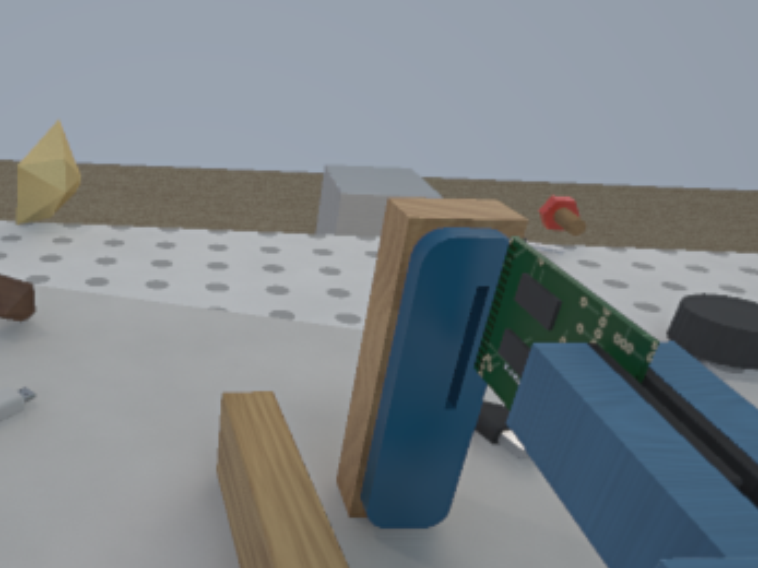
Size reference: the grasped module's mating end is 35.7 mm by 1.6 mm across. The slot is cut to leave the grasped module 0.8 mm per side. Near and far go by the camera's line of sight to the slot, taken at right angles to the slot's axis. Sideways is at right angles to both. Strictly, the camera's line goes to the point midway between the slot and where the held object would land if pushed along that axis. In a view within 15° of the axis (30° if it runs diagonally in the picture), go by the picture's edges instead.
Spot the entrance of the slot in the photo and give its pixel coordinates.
(465, 351)
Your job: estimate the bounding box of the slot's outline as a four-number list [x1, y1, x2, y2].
[444, 285, 489, 409]
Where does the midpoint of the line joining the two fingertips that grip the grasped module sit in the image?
(585, 383)
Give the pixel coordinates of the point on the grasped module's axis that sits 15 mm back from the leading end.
(524, 335)
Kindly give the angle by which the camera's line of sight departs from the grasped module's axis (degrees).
40°
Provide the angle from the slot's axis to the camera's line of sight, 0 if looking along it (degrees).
36°
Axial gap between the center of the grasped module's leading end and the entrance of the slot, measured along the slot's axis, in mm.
8.0 mm
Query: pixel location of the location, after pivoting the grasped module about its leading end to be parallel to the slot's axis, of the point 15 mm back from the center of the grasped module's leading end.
(521, 332)
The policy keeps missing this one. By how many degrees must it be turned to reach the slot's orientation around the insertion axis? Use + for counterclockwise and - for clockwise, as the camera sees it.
-2°
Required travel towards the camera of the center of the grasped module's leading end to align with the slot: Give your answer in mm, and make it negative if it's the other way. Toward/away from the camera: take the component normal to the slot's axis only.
-11.5
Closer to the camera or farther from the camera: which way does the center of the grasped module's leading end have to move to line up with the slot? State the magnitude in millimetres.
farther, 11.5 mm
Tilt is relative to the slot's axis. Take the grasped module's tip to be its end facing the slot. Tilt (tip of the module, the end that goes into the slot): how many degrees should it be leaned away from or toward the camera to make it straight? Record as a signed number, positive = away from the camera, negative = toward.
5°
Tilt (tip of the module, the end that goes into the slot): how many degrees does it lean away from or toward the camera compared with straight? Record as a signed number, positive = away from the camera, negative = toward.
-5°
